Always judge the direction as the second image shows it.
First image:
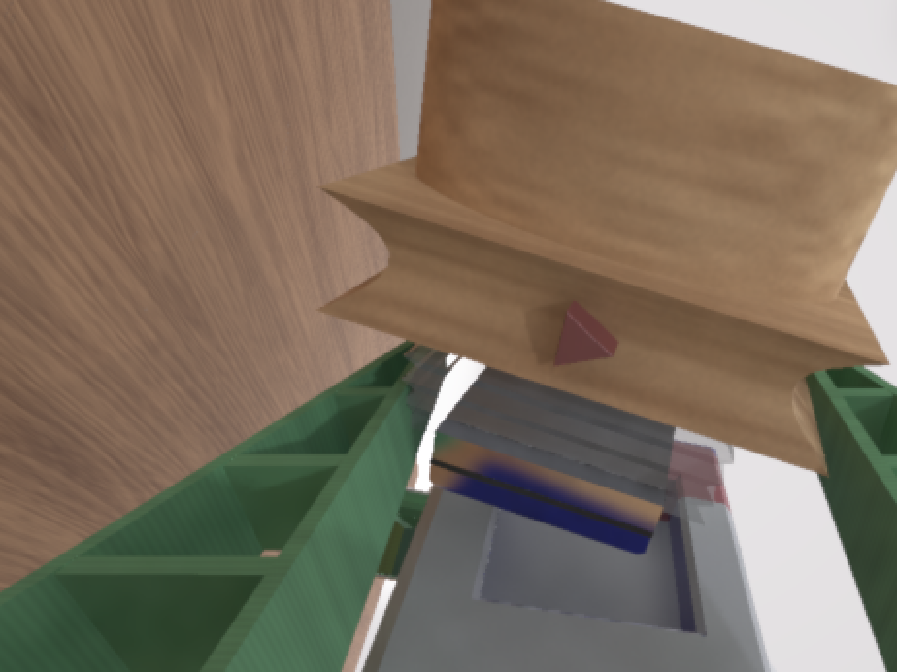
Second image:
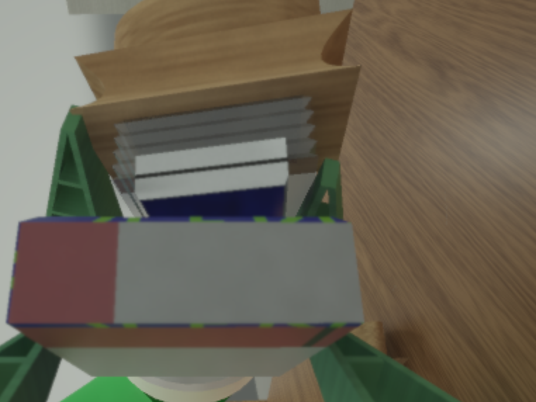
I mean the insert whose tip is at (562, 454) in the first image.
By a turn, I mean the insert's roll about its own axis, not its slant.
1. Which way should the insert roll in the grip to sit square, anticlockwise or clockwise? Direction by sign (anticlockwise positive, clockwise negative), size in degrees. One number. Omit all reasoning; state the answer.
-11
